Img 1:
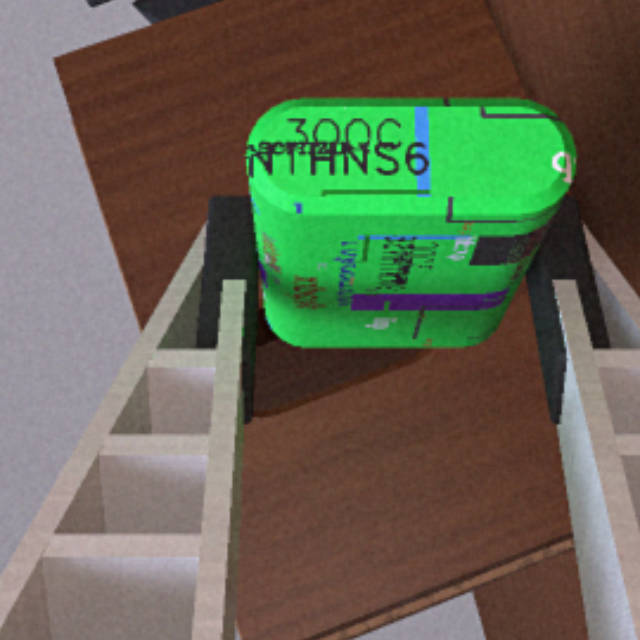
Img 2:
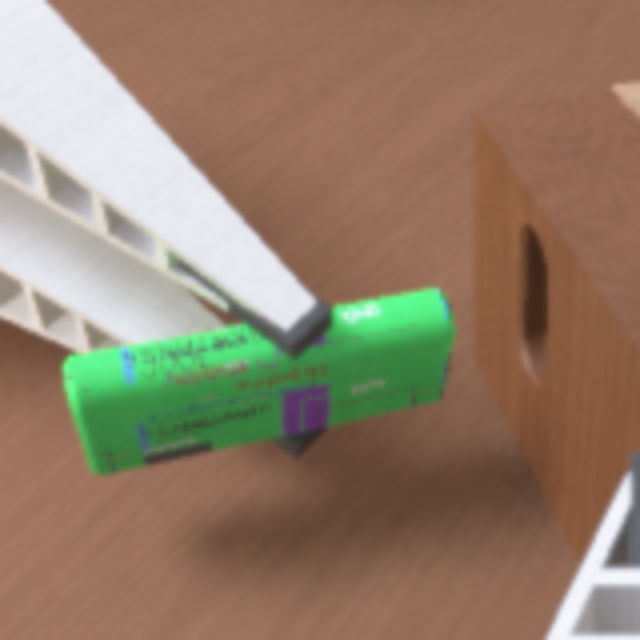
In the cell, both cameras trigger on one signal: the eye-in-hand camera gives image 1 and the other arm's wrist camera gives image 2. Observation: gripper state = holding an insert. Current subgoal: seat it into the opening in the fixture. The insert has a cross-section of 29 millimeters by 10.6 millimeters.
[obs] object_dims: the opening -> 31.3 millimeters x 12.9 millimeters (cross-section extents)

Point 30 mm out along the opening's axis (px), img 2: [366, 340]
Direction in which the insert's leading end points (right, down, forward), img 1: [0.00, 0.41, 0.91]
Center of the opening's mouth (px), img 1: [326, 334]
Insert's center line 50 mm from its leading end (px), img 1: [405, 185]
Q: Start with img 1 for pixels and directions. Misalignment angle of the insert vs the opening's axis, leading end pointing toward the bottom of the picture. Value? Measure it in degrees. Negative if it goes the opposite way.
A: 0
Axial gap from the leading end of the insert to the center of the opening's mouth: 15.9 mm
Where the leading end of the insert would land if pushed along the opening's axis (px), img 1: [378, 332]
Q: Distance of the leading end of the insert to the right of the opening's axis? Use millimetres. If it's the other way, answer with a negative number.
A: 6.8
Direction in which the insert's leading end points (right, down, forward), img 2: [0.91, -0.18, 0.38]
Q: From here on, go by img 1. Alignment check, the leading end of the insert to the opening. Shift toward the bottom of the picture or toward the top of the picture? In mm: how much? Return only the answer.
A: Down, 0.2 mm
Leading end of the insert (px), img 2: [443, 346]
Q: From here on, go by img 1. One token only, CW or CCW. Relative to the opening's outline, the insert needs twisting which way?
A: CCW
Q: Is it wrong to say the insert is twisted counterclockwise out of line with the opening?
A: Yes
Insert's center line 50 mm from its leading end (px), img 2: [146, 406]
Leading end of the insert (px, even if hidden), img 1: [383, 305]
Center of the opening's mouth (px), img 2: [532, 307]
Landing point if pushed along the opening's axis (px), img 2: [527, 328]
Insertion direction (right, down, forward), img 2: [0.91, -0.18, 0.38]
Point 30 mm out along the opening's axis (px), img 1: [328, 279]
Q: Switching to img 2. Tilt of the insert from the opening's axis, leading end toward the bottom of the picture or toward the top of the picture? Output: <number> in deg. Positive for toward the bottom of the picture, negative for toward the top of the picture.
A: 0
